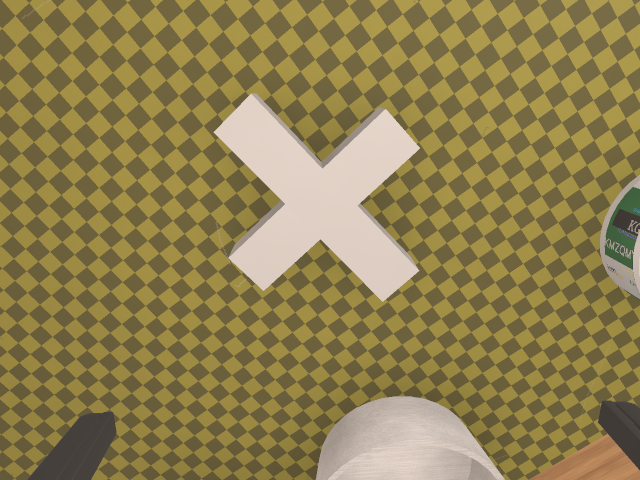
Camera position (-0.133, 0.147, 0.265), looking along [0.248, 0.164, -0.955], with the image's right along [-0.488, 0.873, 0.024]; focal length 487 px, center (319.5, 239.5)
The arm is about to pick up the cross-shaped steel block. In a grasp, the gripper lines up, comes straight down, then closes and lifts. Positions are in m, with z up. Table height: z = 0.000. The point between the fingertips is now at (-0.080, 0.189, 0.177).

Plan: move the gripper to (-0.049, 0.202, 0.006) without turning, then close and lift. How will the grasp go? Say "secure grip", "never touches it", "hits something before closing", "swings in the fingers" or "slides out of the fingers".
slides out of the fingers

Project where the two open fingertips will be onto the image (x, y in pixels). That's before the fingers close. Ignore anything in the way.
(230, 274) and (412, 271)

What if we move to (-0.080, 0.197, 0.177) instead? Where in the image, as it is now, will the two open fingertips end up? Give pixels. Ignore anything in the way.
(148, 435) and (625, 424)
